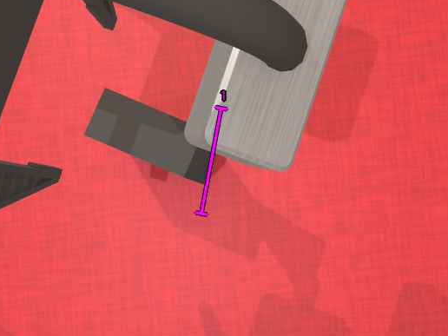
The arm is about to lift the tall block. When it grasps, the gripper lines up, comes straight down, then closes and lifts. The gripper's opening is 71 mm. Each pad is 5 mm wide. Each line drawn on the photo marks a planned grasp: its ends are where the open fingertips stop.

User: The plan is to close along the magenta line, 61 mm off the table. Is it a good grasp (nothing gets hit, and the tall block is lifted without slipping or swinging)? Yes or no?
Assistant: No
